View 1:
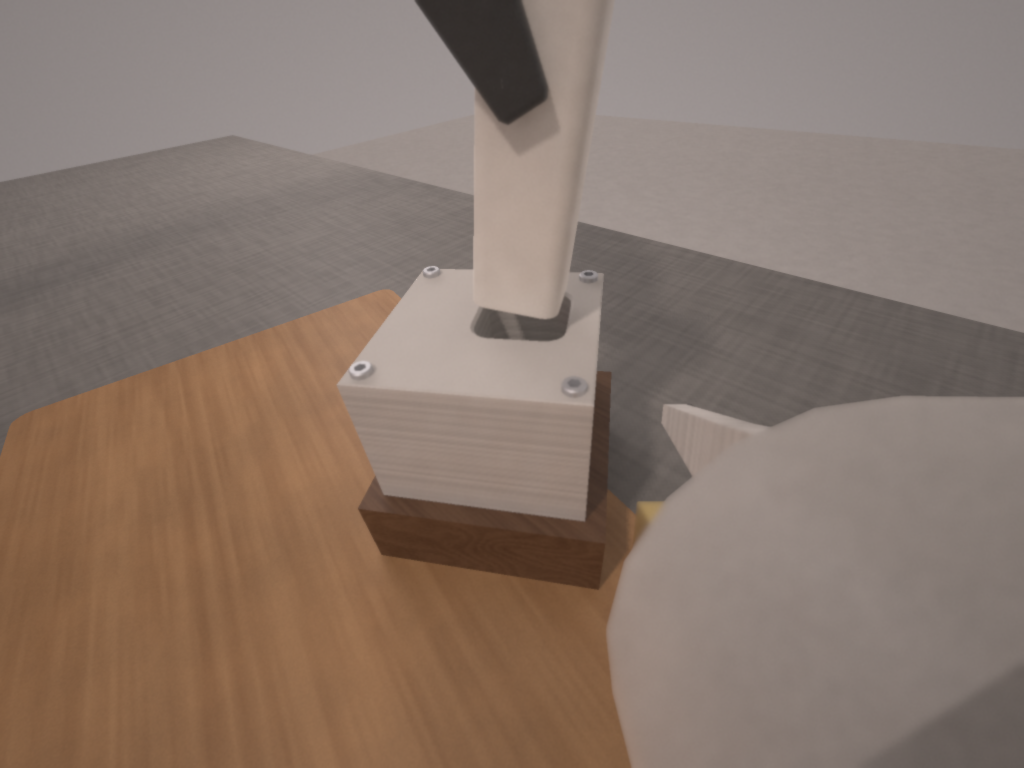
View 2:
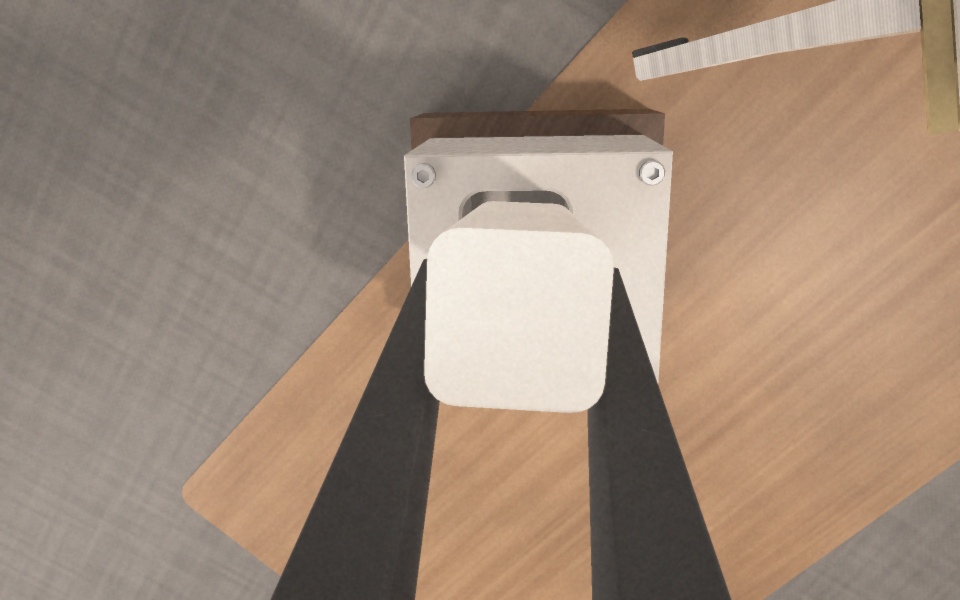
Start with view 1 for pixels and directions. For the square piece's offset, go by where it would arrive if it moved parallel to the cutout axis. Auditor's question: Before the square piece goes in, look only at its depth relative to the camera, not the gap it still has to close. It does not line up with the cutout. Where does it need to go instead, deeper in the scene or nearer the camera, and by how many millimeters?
Deeper in the scene, 1.8 mm
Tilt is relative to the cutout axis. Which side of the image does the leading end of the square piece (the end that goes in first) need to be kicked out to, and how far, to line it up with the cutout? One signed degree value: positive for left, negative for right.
-7°
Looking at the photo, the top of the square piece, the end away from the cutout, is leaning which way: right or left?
right
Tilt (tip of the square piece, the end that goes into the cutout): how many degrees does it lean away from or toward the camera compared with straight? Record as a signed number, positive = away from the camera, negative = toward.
2°
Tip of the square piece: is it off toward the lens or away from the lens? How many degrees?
Away from the lens, 2°
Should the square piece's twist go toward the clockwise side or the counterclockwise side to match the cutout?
counterclockwise
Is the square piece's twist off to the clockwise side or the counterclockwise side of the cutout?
clockwise
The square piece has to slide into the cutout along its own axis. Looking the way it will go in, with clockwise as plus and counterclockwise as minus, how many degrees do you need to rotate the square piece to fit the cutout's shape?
-3°
